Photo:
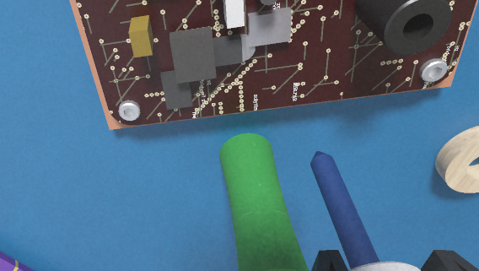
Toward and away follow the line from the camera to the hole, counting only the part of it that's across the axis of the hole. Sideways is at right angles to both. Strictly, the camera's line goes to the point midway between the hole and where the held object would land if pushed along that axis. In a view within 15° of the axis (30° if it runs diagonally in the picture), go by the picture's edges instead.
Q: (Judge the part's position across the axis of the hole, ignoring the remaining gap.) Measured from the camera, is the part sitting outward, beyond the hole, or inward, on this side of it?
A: Outward

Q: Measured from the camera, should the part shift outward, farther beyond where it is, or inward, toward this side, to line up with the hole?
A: Inward

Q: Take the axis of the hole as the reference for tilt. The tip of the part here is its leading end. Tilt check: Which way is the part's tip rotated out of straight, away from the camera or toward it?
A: The tip is rotated 6° toward the camera.

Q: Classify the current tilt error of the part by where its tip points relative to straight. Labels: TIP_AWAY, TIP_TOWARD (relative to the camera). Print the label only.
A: TIP_TOWARD

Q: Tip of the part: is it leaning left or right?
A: Right.

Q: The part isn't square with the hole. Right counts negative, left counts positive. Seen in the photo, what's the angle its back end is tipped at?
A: 2°

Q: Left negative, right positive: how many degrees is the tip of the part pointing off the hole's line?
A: 2°

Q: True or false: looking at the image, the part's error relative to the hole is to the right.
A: False

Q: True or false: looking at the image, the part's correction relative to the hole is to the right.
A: True

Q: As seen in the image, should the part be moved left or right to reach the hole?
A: Right
